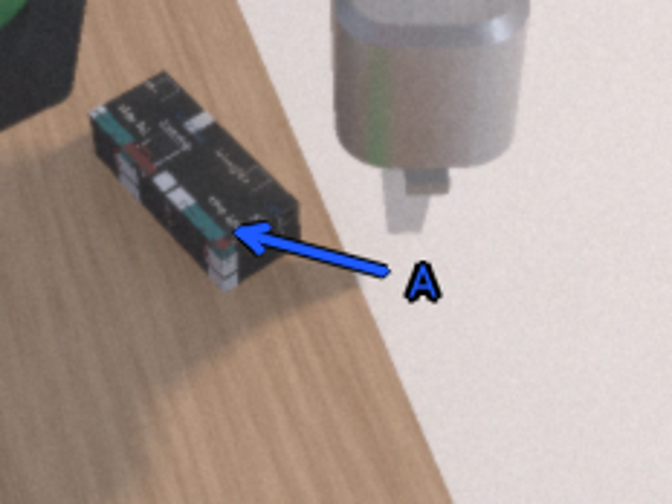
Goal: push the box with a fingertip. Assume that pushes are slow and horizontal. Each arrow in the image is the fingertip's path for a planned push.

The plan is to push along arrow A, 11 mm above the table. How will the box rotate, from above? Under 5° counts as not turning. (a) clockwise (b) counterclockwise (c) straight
a
